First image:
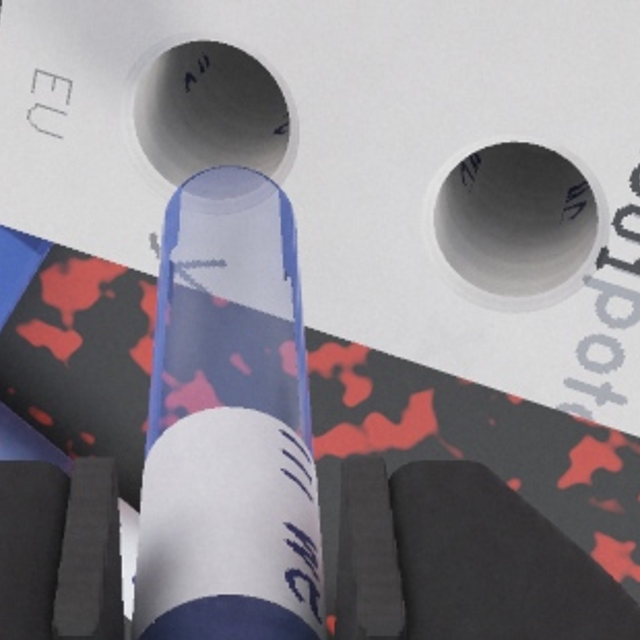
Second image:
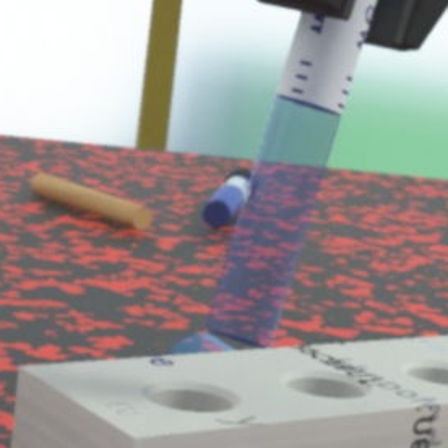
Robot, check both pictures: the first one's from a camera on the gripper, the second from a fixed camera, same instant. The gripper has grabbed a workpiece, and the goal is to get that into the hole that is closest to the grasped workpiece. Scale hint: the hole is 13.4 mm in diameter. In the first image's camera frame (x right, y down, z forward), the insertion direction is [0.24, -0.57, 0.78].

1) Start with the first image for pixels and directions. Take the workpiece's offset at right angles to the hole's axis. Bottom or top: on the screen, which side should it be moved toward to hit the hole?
top
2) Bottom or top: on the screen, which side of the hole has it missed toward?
bottom
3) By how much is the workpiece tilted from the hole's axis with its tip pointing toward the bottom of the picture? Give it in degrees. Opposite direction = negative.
-1
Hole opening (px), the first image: [207, 126]
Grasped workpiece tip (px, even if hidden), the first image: [229, 224]
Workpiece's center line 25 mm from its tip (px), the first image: [229, 380]
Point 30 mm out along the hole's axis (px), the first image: [97, 279]
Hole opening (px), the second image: [191, 396]
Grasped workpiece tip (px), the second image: [237, 338]
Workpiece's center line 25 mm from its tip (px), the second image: [284, 183]
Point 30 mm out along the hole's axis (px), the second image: [214, 206]
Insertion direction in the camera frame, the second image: [-0.14, 0.97, 0.18]
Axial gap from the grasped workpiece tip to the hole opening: 9.8 mm
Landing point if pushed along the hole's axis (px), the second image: [229, 399]
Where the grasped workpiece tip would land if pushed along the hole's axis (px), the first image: [258, 178]
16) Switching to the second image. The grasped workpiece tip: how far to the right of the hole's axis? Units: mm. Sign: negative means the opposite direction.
5.9
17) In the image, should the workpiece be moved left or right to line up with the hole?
Left
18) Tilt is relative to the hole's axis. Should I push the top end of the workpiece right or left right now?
Left
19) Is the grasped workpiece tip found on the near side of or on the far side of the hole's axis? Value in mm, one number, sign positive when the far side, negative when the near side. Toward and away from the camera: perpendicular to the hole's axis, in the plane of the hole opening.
0.5
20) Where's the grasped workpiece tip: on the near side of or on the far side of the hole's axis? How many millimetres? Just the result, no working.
Far side, 0.5 mm
